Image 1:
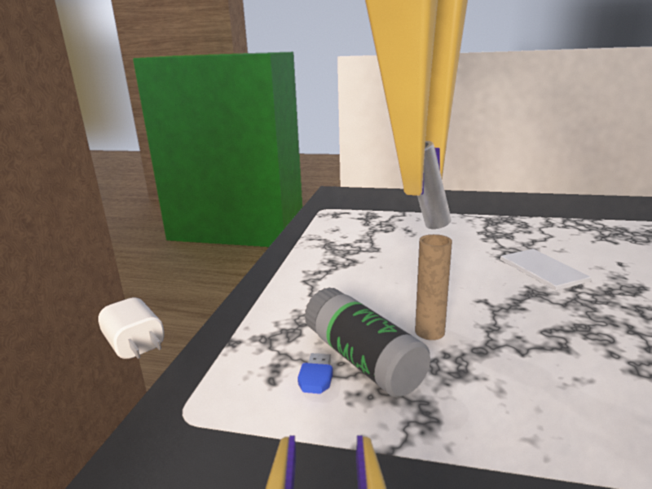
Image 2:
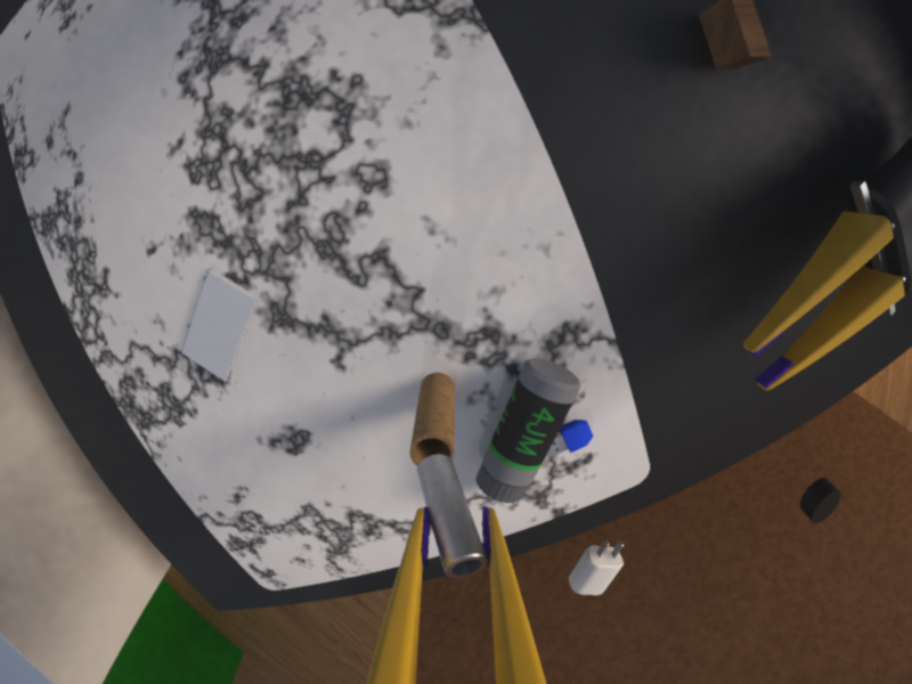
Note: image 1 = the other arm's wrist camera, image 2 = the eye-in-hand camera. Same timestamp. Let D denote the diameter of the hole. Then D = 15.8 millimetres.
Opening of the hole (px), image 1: (435, 240)
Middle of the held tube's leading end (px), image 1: (438, 222)
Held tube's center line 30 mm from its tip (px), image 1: (426, 176)
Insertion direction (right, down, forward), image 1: [0.03, 0.92, 0.39]
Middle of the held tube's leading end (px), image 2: (435, 467)
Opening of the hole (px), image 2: (431, 453)
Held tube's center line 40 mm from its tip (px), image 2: (460, 548)
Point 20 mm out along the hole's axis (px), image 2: (429, 482)
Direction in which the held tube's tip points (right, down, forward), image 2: [-0.25, -0.49, 0.84]
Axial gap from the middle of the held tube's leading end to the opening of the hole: 12 mm
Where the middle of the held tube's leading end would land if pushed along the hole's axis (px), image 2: (436, 450)
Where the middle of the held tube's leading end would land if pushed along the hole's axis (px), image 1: (436, 241)

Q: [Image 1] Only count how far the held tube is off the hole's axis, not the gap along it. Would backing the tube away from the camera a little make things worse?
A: No

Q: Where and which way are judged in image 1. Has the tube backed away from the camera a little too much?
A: No

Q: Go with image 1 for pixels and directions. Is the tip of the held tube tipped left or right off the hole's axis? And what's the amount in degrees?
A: Right, 15°

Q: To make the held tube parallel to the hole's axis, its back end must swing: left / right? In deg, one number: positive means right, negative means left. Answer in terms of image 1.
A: 15

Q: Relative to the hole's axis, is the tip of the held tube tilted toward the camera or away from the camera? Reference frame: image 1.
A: Away

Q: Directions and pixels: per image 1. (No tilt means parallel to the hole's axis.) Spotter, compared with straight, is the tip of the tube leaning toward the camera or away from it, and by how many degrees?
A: Away from the camera, 10°
